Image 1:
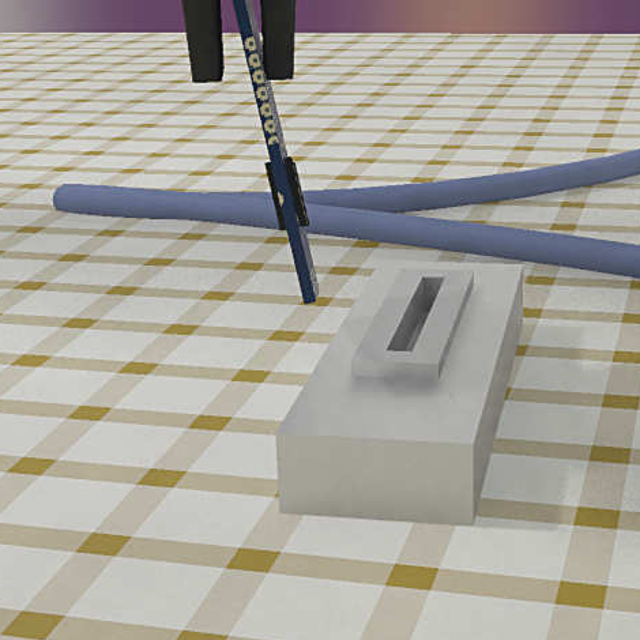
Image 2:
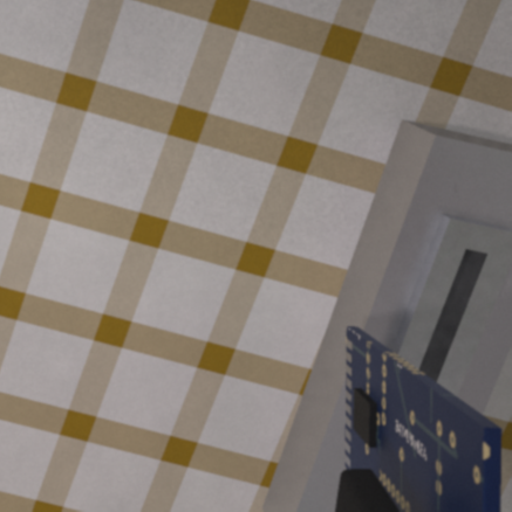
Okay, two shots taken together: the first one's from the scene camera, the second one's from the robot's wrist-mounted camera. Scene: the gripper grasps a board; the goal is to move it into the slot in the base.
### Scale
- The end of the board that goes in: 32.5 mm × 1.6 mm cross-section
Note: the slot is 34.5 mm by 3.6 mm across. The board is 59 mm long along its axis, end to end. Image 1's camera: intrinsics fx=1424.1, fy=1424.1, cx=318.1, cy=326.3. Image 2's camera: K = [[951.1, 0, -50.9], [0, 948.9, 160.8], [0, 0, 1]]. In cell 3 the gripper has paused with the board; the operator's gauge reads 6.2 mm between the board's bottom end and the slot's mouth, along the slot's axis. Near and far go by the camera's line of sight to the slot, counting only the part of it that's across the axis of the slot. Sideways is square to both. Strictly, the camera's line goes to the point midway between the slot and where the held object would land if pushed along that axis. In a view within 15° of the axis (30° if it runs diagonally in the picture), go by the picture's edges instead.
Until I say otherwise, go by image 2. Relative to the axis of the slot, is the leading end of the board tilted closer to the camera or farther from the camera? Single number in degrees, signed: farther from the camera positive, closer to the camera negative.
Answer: +18.9
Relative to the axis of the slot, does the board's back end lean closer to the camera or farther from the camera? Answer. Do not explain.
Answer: Closer
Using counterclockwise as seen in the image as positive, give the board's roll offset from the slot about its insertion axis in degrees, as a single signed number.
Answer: 13.4
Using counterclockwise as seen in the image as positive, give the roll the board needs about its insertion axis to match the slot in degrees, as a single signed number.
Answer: -13.4
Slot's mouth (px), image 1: [417, 311]
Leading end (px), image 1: [312, 297]
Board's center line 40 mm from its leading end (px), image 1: [246, 16]
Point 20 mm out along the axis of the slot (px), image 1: [416, 179]
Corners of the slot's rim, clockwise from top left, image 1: [422, 276], [445, 277], [412, 351], [386, 350]
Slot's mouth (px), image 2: [437, 350]
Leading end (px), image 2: [350, 429]
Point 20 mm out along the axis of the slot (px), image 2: [510, 414]
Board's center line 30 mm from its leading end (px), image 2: [405, 495]
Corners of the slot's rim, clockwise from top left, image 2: [465, 248], [487, 253], [411, 445], [390, 441]
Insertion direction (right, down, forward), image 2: [-0.01, -0.26, 0.97]
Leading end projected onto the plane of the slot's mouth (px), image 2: [334, 409]
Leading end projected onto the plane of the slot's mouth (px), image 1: [314, 338]
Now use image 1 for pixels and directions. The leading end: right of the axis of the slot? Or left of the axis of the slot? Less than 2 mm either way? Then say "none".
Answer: Left
